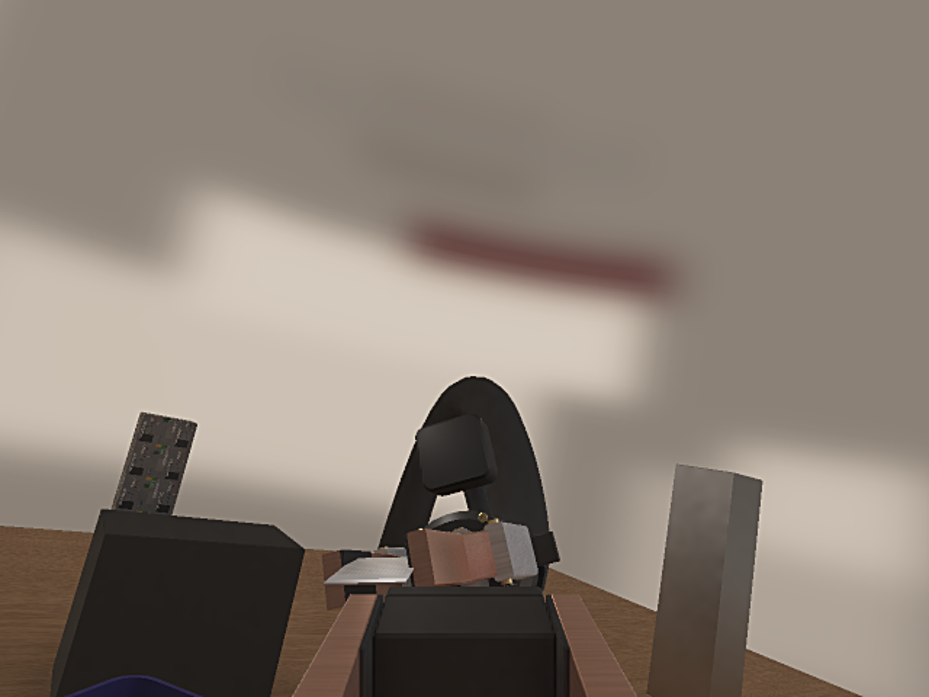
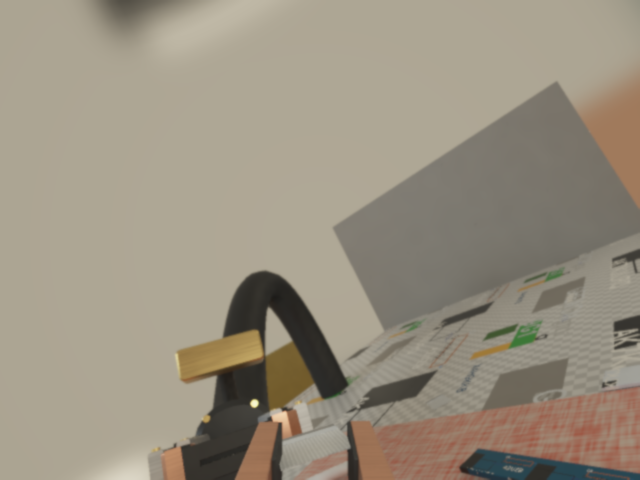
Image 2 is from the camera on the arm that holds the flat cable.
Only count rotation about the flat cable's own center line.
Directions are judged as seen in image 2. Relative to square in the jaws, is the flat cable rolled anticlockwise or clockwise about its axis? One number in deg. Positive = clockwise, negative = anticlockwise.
-14
